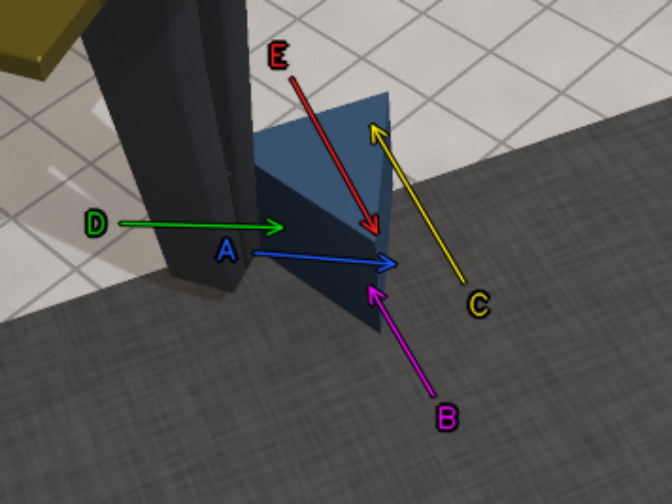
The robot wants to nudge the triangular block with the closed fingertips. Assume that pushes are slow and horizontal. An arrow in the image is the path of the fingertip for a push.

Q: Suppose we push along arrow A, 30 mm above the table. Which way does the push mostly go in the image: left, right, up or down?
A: right

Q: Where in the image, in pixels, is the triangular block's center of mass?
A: (332, 204)

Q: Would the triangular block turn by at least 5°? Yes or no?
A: Yes
